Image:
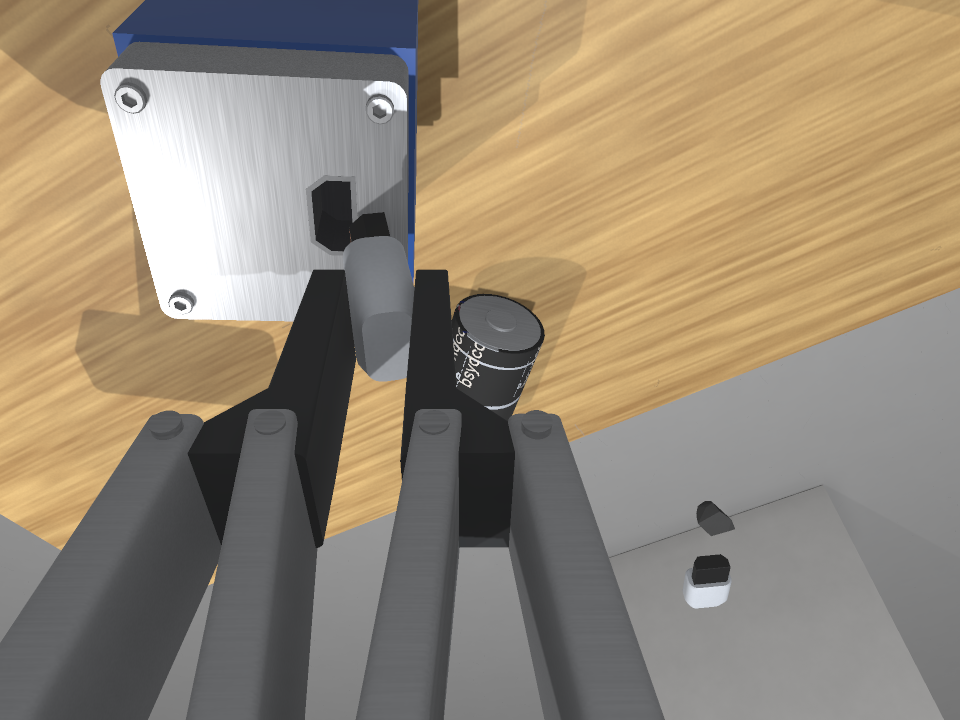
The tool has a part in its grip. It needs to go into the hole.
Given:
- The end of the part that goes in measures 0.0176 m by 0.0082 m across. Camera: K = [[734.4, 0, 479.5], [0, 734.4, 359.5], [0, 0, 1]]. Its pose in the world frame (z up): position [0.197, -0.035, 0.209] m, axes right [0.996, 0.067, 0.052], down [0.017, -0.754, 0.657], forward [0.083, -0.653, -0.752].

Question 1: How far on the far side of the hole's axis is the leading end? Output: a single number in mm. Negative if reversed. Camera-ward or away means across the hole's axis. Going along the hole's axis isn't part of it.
5
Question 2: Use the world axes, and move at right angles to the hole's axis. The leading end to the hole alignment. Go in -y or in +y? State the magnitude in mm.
6 mm +y
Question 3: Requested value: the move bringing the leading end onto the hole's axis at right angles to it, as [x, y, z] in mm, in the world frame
[-8.1, 6.5, 0.0]
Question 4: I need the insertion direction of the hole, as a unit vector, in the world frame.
[0.00, 0.00, -1.00]
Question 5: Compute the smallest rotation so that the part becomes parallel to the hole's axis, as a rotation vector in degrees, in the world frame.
[0, -10, 0]
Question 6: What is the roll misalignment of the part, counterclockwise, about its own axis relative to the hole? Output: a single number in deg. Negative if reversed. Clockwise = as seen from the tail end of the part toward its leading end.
3
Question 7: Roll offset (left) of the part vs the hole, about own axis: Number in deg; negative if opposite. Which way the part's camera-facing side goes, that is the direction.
3
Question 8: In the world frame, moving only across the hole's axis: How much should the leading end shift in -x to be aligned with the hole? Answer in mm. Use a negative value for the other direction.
8
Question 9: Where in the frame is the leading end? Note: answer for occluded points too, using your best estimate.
[369, 246]
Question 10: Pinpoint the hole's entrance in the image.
[332, 217]
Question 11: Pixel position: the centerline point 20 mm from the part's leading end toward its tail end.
[379, 297]
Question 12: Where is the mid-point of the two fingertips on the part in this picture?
[384, 317]
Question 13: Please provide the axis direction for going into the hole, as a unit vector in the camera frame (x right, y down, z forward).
[-0.05, -0.66, 0.75]
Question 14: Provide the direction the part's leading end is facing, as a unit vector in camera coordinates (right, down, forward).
[-0.22, -0.65, 0.73]
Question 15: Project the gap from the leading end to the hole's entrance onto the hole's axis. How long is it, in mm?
2 mm
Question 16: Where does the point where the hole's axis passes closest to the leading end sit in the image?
[332, 221]
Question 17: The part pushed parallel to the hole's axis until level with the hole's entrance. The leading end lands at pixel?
[369, 242]
